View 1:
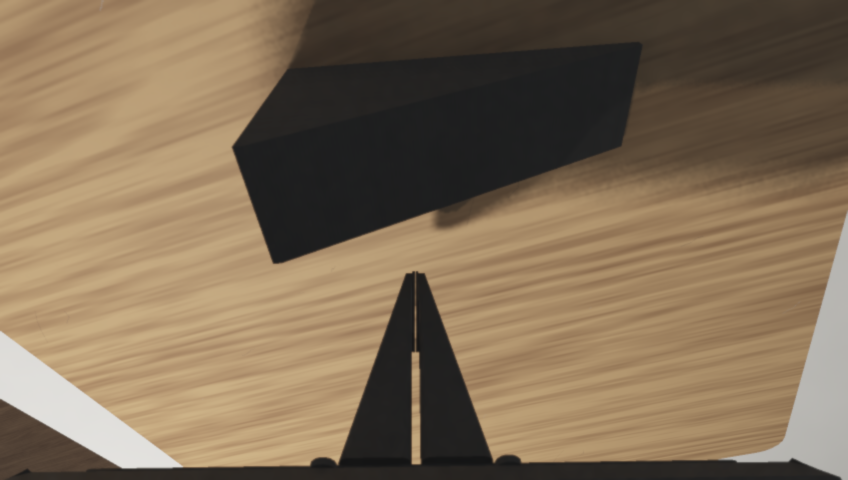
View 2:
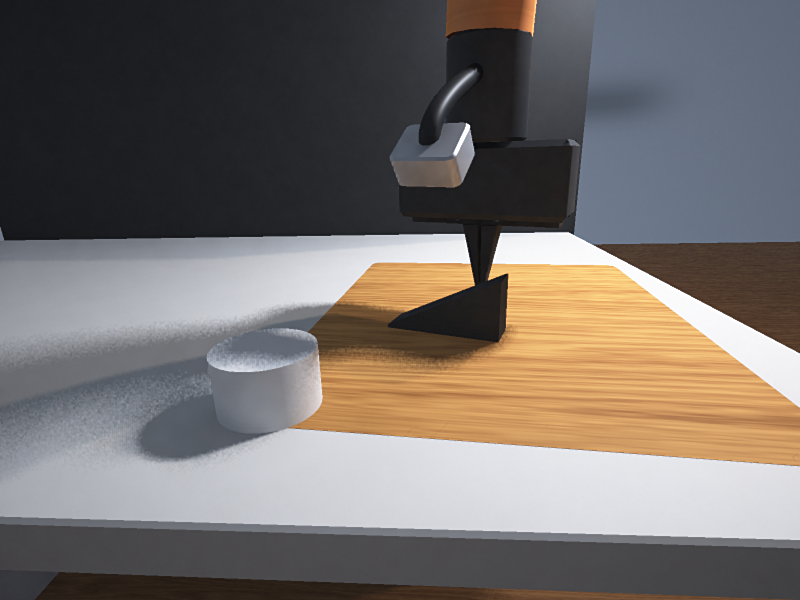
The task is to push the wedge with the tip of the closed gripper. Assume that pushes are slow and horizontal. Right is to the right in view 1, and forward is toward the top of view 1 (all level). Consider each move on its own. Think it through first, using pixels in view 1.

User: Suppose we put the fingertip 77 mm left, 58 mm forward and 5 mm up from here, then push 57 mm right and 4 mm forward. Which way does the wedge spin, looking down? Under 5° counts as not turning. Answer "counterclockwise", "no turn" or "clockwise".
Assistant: Center of mass: (413, 135)
Path: (90, 117) to (327, 99)
Looking along the push, its line passes 14 mm left of the center of mass.
Pushing on the left turns it clockwise.
Answer: clockwise

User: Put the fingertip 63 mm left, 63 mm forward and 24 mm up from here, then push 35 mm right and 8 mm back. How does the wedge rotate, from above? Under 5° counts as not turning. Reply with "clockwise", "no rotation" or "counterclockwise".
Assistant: Center of mass: (413, 135)
Path: (97, 131) to (278, 164)
The line of the push goes through the center of mass.
That leaves almost no lever to turn it.
Answer: no rotation

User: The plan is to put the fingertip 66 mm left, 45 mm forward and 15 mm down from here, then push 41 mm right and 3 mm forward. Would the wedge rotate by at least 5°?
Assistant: Center of mass: (413, 135)
Path: (188, 135) to (328, 125)
The line of the push goes through the center of mass.
That leaves almost no lever to turn it.
Answer: No

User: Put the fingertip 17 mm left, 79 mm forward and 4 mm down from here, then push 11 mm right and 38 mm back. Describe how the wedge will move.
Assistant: Center of mass: (413, 135)
Path: (335, 14) to (389, 162)
Looking along the push, its line passes 9 mm right of the center of mass.
Pushing on the right turns it counterclockwise.
Answer: It slides, and turns counterclockwise by about 20° (seen from above).

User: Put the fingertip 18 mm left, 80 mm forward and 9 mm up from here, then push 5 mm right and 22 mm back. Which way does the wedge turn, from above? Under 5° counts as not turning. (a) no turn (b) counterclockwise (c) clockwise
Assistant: Center of mass: (413, 135)
Path: (324, 26) to (356, 127)
Looking along the push, its line passes 12 mm right of the center of mass.
Pushing on the right turns it counterclockwise.
Answer: b

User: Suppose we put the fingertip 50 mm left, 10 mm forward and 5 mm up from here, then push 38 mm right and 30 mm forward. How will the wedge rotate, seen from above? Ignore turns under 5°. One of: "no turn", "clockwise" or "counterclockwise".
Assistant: Center of mass: (413, 135)
Path: (251, 270) to (367, 183)
The line of the push goes through the center of mass.
The fingertip meets that side 55° from head-on, so it slides along it, and the force ends up left of the center of mass.
That turns it clockwise.
Answer: clockwise
